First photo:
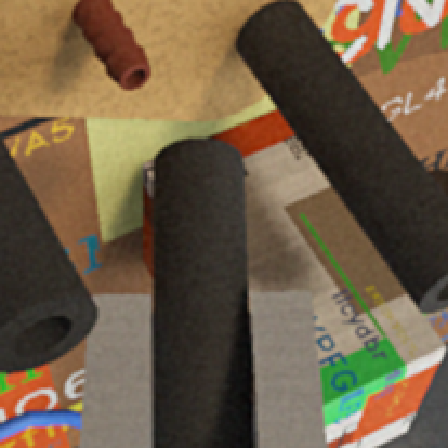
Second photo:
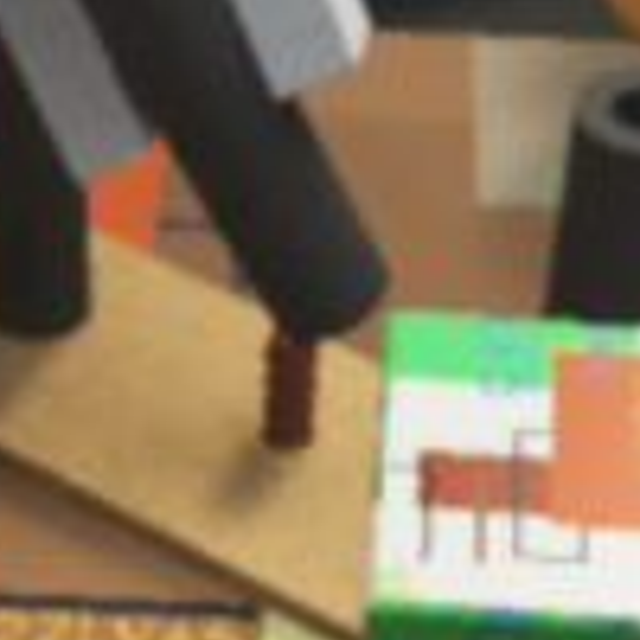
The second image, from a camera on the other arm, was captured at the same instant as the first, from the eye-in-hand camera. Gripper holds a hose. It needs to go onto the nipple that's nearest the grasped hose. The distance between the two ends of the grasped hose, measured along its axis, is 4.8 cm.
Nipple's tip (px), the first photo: (135, 77)
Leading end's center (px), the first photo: (198, 161)
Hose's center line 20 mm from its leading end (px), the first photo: (200, 305)
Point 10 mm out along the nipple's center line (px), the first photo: (173, 136)
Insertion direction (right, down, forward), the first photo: [-0.47, -0.78, 0.41]
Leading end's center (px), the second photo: (332, 300)
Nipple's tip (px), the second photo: (292, 331)
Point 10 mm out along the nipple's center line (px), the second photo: (296, 241)
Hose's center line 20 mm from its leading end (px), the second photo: (233, 123)
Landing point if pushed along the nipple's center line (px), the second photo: (327, 385)
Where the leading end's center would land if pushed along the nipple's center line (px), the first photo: (162, 107)

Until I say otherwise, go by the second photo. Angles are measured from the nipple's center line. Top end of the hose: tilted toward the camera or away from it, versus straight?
Toward

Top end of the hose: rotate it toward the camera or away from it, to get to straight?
Away

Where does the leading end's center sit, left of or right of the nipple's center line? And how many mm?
4 mm right

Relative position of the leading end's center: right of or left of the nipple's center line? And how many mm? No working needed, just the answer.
4 mm right

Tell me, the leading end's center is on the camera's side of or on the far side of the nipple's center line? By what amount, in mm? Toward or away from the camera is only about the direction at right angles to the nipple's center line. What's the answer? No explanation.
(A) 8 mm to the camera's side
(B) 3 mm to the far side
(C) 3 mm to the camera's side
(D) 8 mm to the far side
A

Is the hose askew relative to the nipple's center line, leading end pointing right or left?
Right

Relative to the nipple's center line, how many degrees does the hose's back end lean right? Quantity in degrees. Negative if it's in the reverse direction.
-27

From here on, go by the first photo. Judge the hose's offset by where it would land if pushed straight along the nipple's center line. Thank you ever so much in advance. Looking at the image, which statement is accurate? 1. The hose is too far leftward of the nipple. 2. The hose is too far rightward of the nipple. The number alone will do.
2

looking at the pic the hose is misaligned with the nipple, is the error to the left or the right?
to the right
